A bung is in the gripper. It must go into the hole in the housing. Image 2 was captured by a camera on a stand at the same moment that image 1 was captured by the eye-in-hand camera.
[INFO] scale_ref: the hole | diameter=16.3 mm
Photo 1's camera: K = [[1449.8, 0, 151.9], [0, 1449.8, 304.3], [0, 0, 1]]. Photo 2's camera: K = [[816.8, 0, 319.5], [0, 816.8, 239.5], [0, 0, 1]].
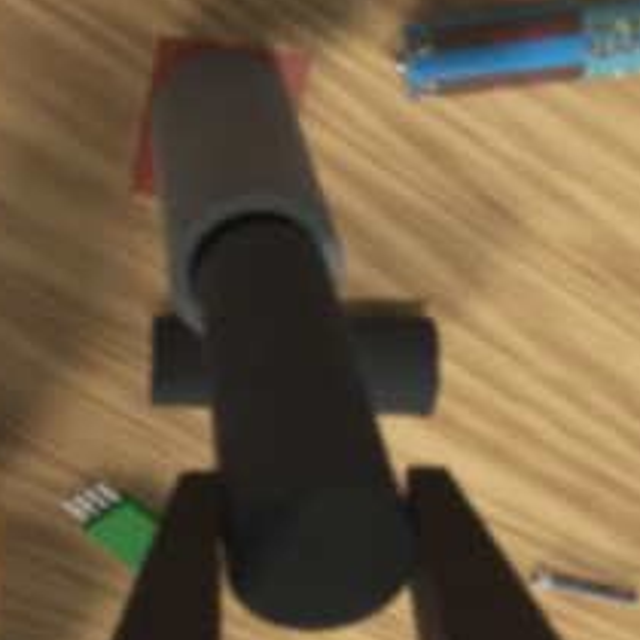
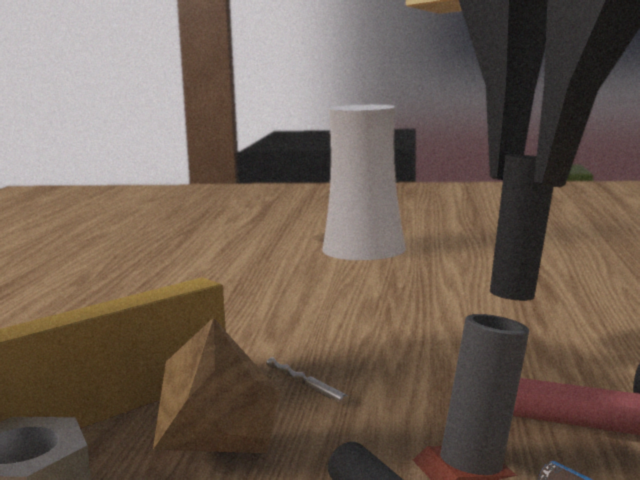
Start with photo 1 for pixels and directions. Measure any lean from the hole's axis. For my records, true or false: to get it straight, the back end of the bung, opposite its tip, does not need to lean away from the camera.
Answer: True
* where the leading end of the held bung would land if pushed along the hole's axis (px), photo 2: (506, 322)
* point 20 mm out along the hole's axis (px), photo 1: (275, 361)
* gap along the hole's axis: 10 mm
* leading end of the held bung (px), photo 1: (263, 280)
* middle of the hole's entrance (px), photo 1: (255, 272)
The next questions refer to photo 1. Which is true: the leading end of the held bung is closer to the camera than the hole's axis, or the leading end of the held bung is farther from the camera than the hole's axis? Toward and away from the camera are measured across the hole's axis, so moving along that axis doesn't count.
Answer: closer
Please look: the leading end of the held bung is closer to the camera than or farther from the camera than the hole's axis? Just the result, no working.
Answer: closer
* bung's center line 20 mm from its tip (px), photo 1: (285, 387)
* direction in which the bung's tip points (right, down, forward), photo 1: [-0.04, -0.54, 0.84]
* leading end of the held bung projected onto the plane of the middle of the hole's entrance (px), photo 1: (254, 241)
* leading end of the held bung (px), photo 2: (511, 294)
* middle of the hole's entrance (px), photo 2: (497, 323)
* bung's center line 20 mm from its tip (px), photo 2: (520, 234)
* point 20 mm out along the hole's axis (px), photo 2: (508, 263)
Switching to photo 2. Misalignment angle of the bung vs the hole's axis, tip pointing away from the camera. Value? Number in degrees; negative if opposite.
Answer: +2
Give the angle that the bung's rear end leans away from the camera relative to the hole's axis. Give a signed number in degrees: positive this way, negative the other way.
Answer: -2
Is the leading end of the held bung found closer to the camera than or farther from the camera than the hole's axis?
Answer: farther
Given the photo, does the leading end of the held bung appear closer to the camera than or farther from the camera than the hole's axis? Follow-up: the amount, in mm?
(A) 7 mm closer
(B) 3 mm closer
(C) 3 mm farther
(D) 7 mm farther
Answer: C
